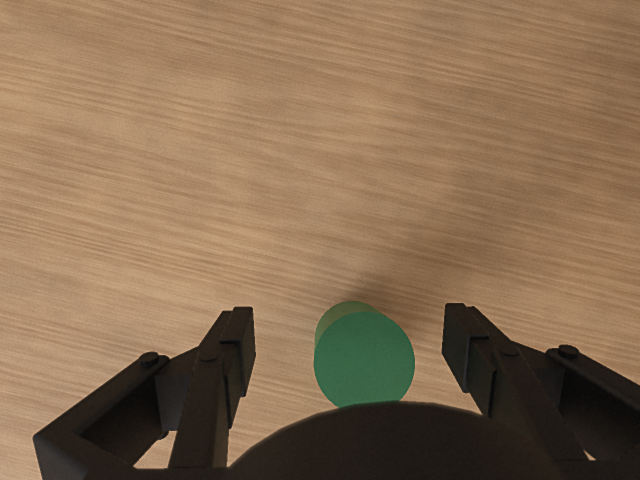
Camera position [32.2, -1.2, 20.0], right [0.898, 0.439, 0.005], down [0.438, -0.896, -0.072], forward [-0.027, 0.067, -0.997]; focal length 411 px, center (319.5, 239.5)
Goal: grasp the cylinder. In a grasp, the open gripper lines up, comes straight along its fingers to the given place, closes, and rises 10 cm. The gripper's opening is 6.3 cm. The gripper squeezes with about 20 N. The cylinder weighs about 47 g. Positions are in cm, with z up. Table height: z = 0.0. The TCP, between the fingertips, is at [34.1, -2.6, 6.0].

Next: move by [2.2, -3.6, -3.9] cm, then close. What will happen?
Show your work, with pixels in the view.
Open fingertips: [277, 419] and [427, 416]
Their height above the table: 2.2 cm
Way in: clear.
Between the pads: nothing. They close 0.4 cm to the side of it.
Answer: The fingers miss it, and close on air.

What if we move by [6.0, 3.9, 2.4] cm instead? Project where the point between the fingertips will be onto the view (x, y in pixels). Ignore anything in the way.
[609, 310]

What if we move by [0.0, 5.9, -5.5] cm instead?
[393, 201]

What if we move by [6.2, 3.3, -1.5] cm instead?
[533, 318]

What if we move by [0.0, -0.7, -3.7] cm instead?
[334, 333]
